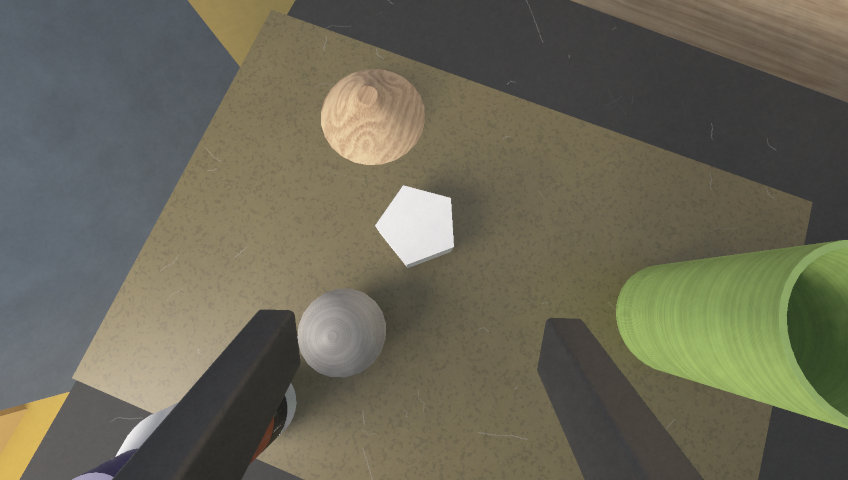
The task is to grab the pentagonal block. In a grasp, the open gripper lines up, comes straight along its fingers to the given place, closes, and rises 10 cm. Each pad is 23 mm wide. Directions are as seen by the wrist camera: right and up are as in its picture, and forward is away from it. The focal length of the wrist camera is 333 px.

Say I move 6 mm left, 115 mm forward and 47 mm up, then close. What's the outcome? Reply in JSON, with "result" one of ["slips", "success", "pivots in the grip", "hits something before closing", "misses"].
{"result": "success"}

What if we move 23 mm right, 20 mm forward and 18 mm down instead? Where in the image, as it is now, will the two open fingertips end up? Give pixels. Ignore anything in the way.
[374, 365] and [578, 370]

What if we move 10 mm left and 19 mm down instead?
[269, 392] and [509, 399]

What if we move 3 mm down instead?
[299, 345] and [539, 352]

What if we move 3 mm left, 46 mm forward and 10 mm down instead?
[328, 329] and [499, 334]
